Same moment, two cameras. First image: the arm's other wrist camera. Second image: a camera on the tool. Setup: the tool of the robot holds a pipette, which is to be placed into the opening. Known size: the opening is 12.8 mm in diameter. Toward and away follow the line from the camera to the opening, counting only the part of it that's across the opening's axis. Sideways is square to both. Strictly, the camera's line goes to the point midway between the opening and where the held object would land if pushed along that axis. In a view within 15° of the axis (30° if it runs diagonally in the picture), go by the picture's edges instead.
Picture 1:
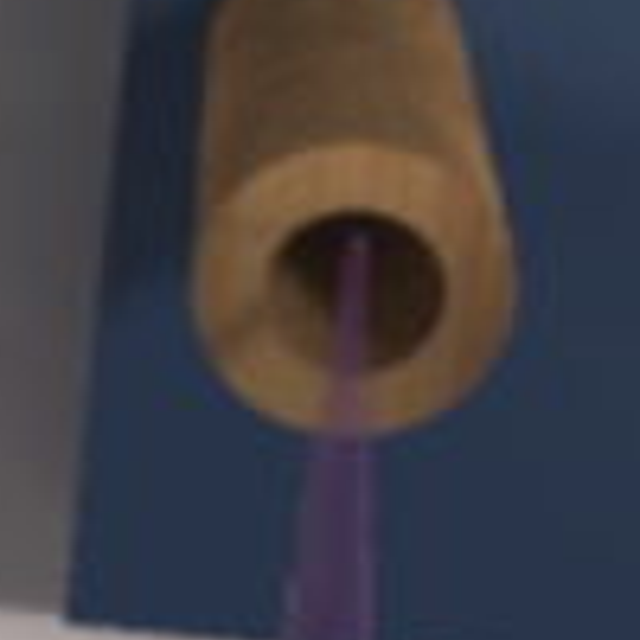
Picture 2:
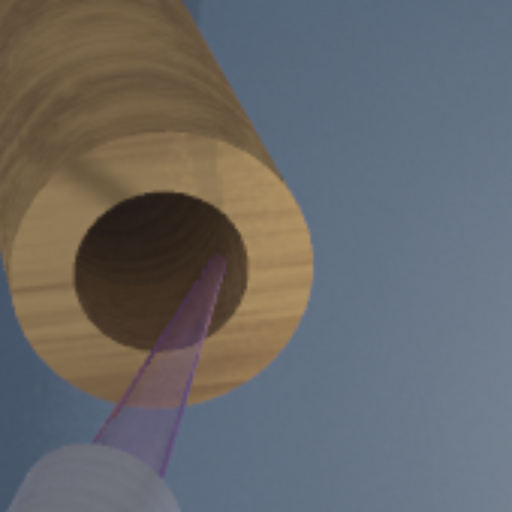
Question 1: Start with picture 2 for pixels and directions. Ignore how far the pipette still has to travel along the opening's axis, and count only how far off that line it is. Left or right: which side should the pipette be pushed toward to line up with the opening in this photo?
left

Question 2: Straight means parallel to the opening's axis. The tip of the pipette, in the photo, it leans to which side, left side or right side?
right

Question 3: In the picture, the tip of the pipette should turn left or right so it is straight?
left
